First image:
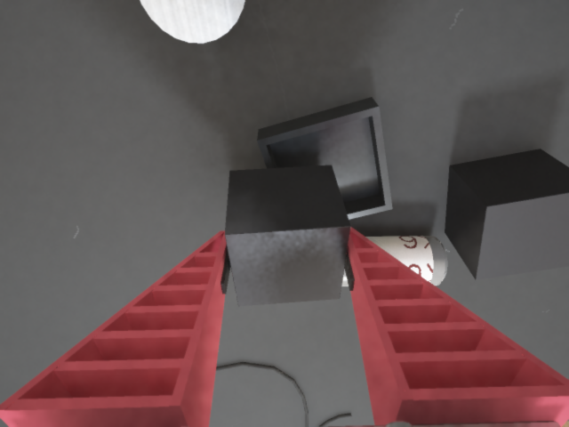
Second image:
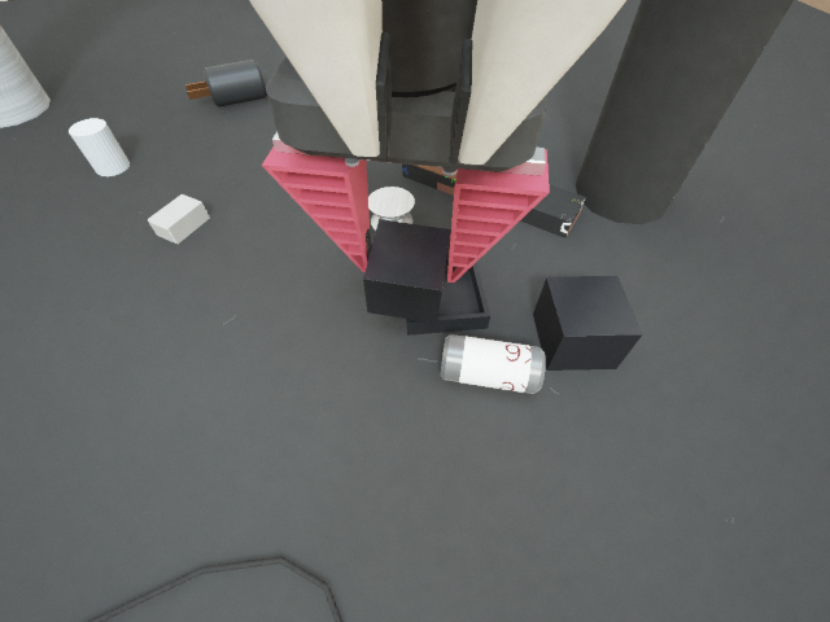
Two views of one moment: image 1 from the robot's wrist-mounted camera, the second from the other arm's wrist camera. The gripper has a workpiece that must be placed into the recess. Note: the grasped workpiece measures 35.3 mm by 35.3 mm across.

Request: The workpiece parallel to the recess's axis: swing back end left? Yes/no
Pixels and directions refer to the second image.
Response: Yes
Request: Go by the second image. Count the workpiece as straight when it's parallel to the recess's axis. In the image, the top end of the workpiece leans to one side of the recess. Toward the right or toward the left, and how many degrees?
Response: Toward the right, 2°
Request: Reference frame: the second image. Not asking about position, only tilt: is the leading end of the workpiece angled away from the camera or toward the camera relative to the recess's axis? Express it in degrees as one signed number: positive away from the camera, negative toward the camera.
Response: 8
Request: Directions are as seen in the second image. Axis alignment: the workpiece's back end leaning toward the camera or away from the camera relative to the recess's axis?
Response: Toward
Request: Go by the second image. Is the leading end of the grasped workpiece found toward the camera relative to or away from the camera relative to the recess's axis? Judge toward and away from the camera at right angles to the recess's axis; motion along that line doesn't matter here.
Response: Toward
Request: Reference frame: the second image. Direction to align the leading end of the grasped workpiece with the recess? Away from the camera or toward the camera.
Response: Away
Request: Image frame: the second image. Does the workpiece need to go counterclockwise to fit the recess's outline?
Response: Yes
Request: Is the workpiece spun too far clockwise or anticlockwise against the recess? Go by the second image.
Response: clockwise
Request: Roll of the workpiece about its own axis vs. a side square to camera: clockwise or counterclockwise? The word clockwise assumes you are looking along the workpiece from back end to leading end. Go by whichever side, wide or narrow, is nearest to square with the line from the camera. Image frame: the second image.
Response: Clockwise
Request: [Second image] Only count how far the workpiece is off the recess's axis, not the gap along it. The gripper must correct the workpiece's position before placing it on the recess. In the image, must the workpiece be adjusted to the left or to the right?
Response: To the right
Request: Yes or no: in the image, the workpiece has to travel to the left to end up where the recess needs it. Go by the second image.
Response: No
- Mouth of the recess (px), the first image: [329, 177]
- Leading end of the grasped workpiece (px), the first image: [282, 206]
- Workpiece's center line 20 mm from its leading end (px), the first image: [286, 244]
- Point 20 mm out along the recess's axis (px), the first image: [336, 205]
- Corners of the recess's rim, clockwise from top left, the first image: [266, 145], [372, 115], [385, 205], [293, 227]
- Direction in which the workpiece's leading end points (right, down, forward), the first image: [-0.07, -0.67, 0.74]
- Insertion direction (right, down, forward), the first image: [-0.01, -0.56, 0.83]
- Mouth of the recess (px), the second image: [443, 287]
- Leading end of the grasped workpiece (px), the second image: [407, 288]
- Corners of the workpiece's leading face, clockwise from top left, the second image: [381, 257], [444, 266], [436, 323], [367, 312]
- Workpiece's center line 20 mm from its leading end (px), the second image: [408, 266]
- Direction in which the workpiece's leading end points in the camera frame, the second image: [-0.04, 0.49, 0.87]
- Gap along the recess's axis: 0.0059 m
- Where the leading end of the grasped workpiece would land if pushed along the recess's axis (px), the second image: [407, 296]
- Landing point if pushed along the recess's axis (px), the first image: [282, 197]
